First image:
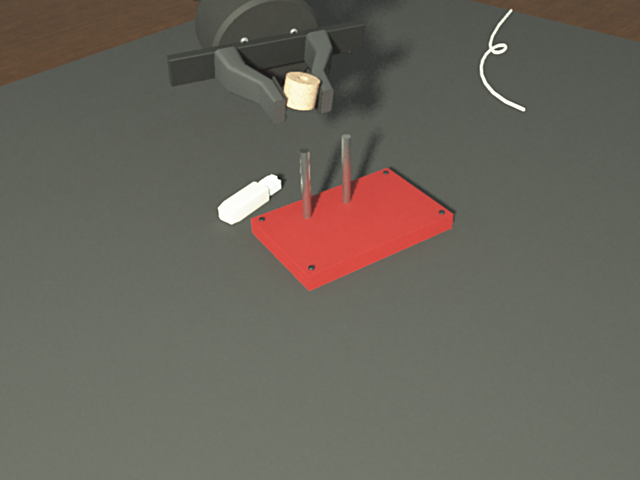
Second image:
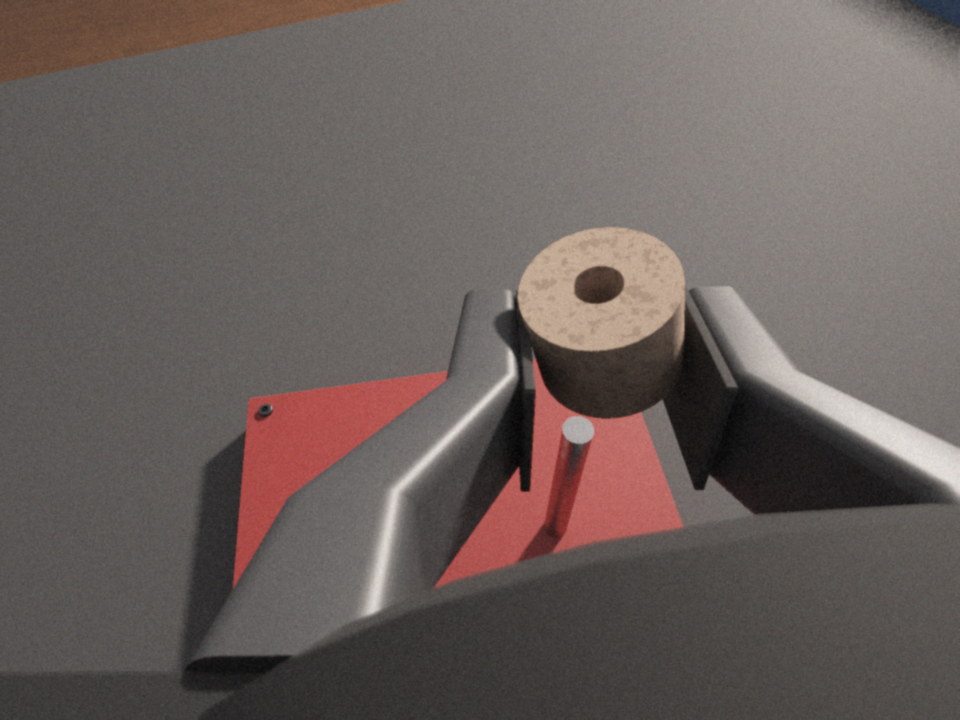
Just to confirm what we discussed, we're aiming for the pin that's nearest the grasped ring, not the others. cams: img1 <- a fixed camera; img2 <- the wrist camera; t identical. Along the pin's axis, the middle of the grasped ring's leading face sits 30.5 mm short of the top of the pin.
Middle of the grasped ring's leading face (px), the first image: [298, 103]
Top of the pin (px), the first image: [304, 150]
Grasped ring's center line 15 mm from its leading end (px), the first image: [302, 80]
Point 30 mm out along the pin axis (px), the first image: [302, 107]
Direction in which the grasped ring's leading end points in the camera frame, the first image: [-0.20, 0.84, 0.51]
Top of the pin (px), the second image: [578, 429]
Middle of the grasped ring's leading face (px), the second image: [609, 358]
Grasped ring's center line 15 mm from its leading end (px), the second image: [599, 290]
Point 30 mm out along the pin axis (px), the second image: [601, 332]
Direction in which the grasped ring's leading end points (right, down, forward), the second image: [0.25, 0.58, 0.78]
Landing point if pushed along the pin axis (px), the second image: [583, 454]
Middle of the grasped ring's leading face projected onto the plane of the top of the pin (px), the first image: [300, 147]

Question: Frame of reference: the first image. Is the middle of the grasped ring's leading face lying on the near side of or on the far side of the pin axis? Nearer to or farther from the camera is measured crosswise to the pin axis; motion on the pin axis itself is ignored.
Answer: Far side

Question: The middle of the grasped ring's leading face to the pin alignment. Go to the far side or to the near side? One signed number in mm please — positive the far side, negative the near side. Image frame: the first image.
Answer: -4.9

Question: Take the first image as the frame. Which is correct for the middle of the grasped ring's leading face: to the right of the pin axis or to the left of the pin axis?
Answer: Left

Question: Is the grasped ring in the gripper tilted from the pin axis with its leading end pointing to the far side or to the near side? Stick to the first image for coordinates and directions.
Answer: Near side

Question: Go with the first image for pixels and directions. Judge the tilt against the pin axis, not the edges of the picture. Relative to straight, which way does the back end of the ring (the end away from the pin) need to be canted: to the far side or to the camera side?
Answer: Camera side
